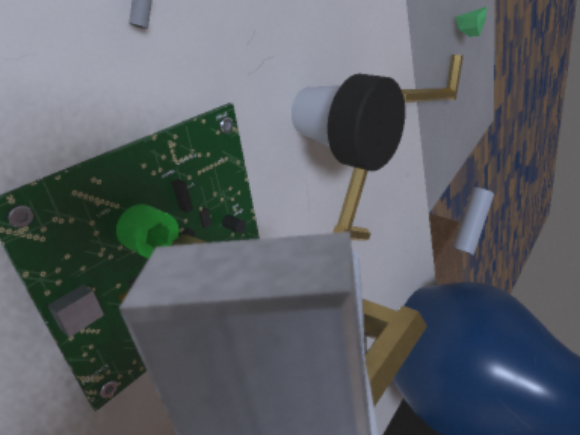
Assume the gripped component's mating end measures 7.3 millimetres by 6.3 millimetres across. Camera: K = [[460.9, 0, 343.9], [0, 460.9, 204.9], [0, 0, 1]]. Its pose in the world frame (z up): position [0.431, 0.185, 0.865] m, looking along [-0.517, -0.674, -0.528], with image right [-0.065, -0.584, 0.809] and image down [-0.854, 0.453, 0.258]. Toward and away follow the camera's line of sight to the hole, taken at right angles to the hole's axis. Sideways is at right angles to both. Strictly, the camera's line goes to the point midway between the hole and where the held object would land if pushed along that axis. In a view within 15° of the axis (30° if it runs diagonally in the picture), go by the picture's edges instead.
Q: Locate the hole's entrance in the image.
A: (158, 236)

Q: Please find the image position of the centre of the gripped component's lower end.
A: (180, 246)

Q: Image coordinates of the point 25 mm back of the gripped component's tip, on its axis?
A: (246, 271)

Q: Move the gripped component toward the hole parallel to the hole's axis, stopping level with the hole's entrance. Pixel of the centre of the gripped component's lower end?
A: (158, 235)

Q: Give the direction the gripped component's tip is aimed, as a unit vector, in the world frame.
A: [-0.04, 0.05, -1.00]

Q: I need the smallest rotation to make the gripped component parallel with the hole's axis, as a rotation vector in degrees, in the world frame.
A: [-3, -2, 0]

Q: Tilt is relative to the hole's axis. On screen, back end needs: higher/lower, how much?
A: Lower, 3.4°

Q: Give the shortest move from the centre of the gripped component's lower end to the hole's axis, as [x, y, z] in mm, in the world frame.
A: [0.0, 0.2, 0.0]

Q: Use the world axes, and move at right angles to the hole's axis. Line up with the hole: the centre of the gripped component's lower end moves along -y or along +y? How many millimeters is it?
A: 0.2 mm +y

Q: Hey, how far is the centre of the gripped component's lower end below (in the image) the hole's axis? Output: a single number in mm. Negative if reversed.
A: -0.2

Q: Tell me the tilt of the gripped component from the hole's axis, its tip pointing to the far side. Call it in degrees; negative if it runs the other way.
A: 0.0
